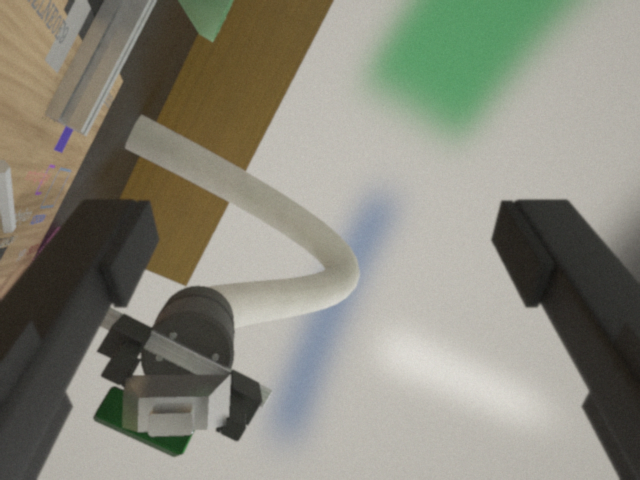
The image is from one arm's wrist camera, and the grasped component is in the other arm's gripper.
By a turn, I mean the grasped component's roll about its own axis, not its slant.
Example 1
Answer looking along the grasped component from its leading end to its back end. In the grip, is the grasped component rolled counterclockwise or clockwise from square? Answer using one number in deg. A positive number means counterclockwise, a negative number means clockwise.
28
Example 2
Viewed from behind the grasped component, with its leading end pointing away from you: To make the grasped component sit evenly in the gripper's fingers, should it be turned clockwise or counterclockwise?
Counterclockwise
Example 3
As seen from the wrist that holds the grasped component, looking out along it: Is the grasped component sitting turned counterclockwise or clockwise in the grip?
Clockwise
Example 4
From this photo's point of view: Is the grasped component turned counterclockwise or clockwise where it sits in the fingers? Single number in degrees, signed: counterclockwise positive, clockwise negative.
28
